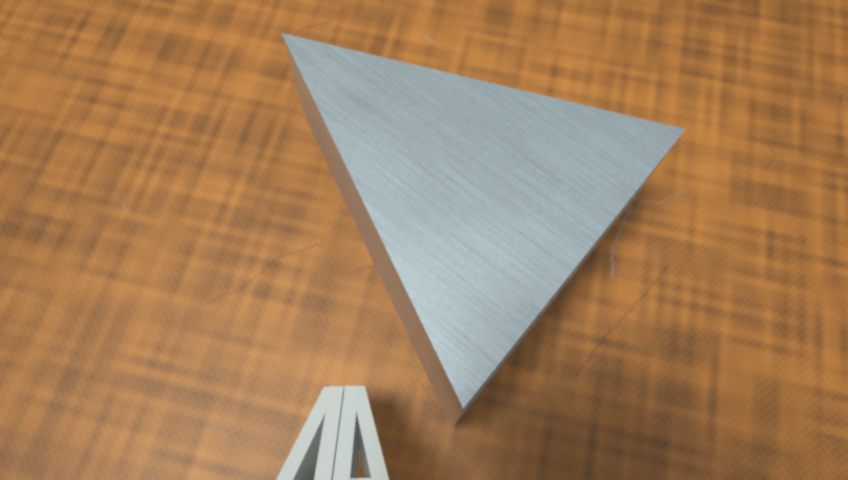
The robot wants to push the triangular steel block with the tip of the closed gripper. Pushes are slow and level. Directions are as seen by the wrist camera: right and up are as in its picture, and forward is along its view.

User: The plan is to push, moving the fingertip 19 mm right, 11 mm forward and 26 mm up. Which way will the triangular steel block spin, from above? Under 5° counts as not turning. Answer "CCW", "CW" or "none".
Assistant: CCW
